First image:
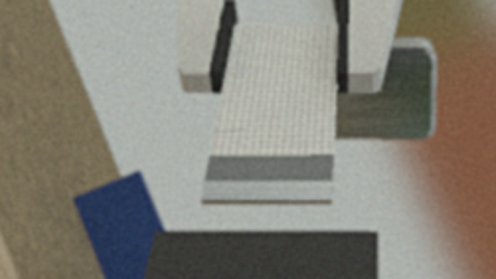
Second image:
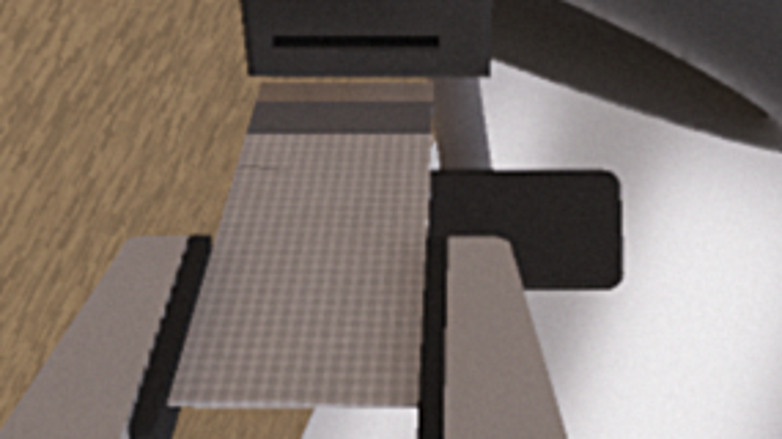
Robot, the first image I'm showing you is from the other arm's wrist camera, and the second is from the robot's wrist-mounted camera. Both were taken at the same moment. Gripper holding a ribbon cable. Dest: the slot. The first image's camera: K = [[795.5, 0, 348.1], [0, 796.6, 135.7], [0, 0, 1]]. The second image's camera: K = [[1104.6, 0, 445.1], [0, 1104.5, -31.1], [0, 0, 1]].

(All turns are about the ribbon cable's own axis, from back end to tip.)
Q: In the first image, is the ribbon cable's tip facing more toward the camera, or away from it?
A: toward
